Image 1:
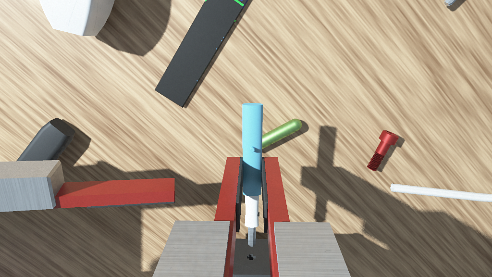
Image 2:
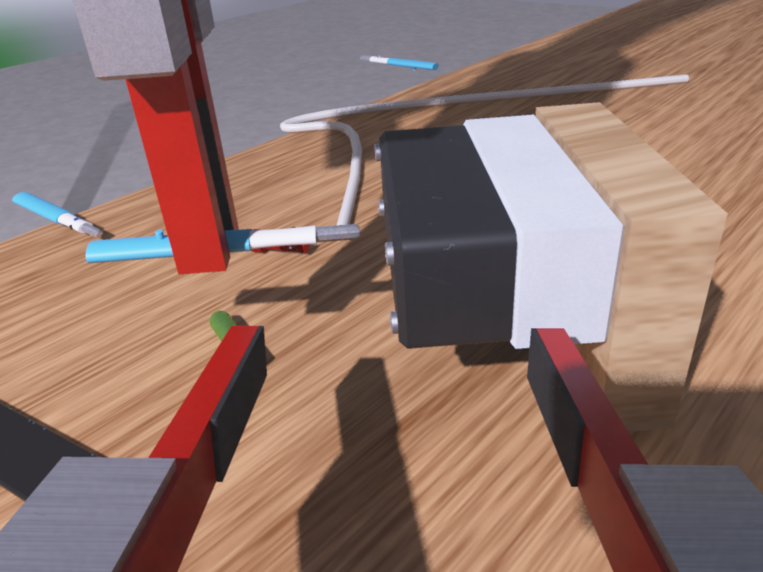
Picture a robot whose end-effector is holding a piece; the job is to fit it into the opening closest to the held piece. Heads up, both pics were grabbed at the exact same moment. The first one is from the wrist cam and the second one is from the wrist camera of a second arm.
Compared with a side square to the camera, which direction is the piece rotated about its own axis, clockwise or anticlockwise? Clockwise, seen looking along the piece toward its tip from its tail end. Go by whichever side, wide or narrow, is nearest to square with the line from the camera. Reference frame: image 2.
Clockwise
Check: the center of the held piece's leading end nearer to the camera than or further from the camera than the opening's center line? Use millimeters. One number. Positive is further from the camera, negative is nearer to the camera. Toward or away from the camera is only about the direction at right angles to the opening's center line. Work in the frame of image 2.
0.1
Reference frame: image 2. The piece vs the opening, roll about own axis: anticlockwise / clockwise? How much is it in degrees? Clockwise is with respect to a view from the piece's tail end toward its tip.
Hard to tell from this view: probably between 4° clockwise and 28° anticlockwise. A closer look or another angle would help.
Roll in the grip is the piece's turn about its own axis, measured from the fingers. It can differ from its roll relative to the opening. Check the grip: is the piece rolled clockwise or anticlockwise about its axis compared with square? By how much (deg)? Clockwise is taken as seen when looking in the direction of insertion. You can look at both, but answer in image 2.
Unclear from this view: somewhere between 22° clockwise and 10° anticlockwise. A closer look or another angle would help.
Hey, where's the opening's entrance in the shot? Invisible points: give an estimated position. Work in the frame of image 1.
(251, 257)
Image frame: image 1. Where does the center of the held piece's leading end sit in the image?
(251, 244)
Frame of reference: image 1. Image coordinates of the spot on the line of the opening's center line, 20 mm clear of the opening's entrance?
(251, 223)
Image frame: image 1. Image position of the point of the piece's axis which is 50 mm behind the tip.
(252, 150)
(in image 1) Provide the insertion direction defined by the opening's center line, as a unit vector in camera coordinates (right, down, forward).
[0.00, 0.94, 0.33]
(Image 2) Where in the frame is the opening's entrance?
(388, 230)
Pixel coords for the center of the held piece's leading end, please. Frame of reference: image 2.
(359, 231)
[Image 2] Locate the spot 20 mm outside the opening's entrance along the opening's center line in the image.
(312, 235)
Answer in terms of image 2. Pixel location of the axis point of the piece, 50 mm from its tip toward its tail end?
(170, 245)
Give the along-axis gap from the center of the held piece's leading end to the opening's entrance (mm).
7.6 mm
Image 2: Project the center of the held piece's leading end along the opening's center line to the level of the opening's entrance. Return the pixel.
(388, 229)
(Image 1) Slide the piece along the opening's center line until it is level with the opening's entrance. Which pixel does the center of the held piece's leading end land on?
(251, 257)
